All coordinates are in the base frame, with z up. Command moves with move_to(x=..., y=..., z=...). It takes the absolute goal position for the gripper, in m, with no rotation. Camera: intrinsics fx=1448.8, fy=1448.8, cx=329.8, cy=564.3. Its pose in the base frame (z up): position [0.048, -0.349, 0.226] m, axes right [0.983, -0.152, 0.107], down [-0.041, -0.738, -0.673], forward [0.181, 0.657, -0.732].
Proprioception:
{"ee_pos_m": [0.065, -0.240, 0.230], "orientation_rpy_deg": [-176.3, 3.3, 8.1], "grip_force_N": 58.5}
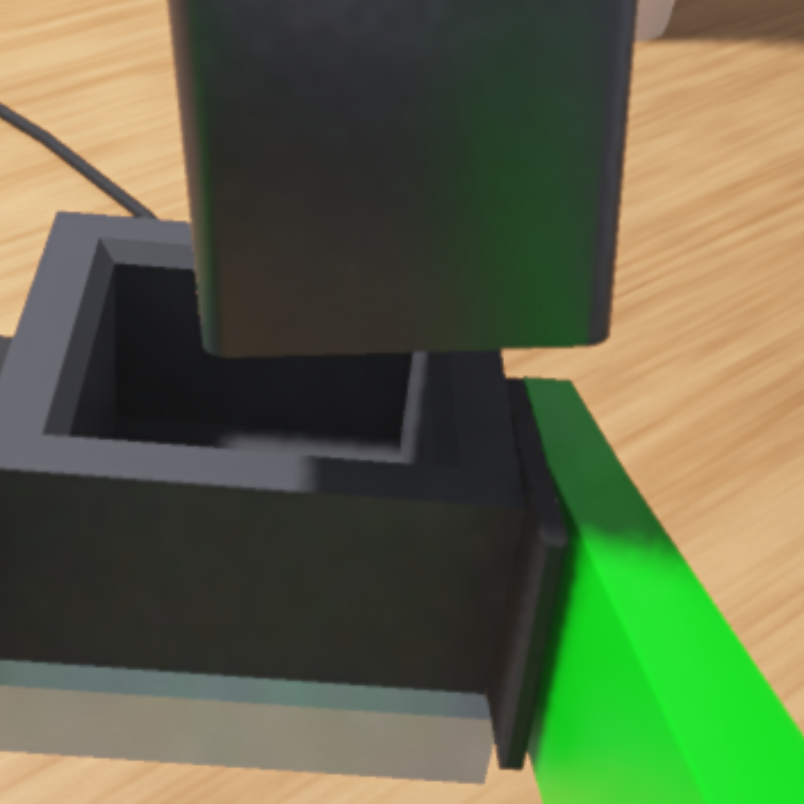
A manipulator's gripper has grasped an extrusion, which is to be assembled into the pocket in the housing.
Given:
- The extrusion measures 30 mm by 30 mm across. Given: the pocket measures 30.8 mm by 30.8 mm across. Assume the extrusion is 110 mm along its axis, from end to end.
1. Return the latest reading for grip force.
58.5 N
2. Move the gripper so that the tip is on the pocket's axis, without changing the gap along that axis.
move_to(x=0.056, y=-0.230, z=0.229)
